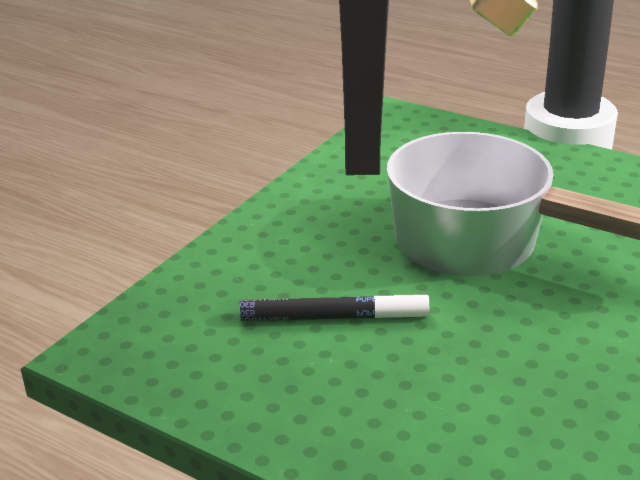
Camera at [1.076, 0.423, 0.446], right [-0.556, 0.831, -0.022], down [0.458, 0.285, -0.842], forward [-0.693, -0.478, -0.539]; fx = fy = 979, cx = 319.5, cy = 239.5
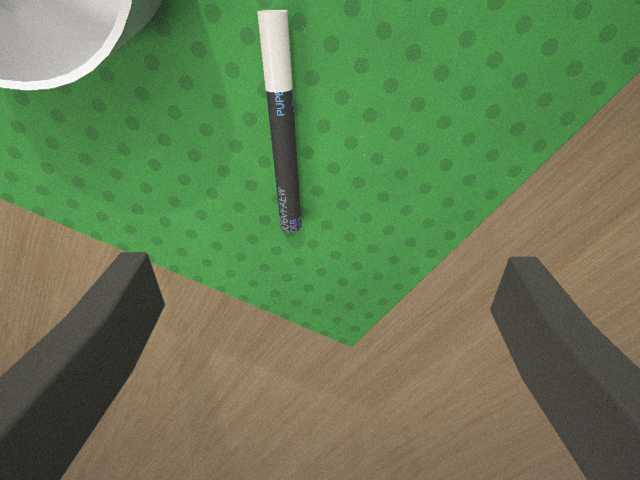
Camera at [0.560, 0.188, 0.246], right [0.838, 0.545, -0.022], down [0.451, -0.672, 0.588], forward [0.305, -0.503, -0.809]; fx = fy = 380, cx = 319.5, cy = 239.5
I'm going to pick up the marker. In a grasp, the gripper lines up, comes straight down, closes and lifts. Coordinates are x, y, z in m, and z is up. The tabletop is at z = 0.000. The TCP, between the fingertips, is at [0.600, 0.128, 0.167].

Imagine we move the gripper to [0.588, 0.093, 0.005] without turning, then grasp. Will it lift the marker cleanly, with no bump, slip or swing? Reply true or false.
true

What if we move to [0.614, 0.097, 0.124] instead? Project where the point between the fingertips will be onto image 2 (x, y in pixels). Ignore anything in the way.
[313, 272]

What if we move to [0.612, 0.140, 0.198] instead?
[406, 371]
